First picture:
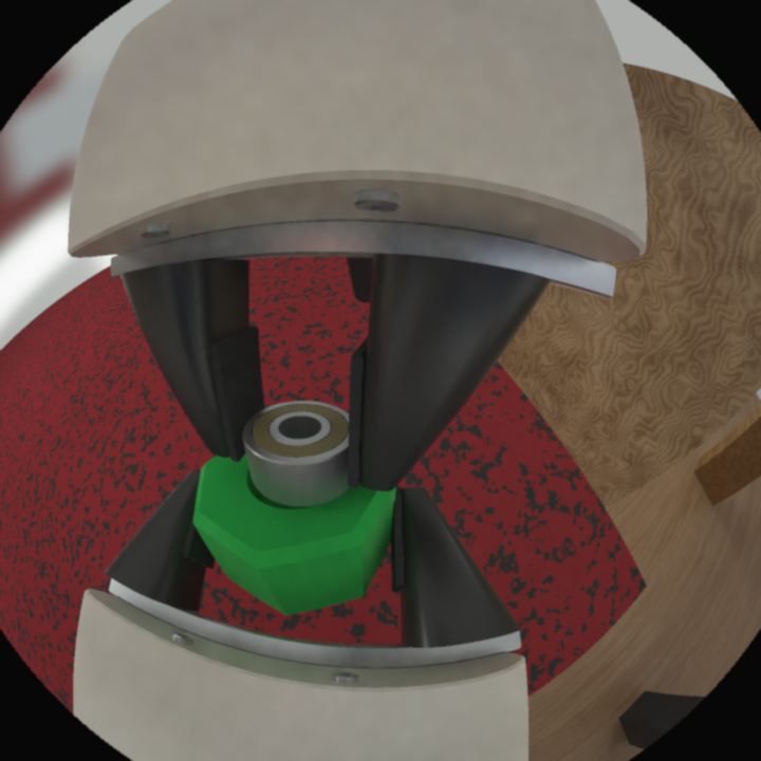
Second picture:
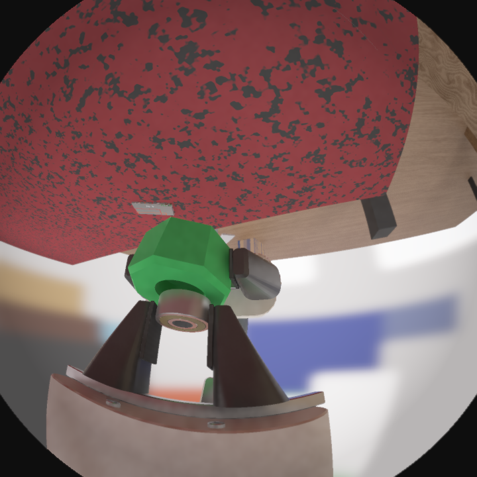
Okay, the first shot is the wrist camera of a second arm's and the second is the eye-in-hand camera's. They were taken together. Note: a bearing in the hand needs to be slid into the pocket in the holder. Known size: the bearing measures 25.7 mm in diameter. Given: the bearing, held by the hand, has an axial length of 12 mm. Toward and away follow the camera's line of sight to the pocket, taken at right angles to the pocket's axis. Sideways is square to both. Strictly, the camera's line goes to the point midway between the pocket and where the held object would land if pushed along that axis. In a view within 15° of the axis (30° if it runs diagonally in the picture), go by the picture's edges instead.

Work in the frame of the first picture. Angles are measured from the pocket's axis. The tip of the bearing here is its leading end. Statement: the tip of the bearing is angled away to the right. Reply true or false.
false

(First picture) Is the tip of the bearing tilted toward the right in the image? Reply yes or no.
no

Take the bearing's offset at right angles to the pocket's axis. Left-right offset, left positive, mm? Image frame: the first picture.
-1.8 mm

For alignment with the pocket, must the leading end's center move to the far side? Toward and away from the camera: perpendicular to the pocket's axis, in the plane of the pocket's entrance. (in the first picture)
Yes

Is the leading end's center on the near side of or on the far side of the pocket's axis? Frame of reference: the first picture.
Near side

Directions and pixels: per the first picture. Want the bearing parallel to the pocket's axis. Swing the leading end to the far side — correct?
No

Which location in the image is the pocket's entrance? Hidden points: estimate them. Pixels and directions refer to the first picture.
[296, 471]

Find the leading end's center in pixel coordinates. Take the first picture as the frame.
[303, 467]

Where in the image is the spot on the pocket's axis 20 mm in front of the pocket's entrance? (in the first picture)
[285, 400]

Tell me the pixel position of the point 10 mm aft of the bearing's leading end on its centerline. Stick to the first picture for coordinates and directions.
[300, 432]

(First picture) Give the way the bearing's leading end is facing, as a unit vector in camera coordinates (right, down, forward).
[-0.08, 0.92, 0.38]

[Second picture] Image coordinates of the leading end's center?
[185, 302]

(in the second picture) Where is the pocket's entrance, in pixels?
[180, 294]

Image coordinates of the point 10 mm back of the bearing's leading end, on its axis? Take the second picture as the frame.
[182, 321]

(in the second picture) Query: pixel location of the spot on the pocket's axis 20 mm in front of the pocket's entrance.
[172, 332]

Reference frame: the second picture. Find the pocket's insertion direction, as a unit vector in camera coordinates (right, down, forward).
[0.01, -0.68, 0.74]

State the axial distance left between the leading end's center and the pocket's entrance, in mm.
3.2

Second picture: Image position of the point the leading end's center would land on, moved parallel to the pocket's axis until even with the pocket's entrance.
[186, 296]

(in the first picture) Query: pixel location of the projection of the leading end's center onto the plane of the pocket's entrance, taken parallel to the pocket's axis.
[305, 477]
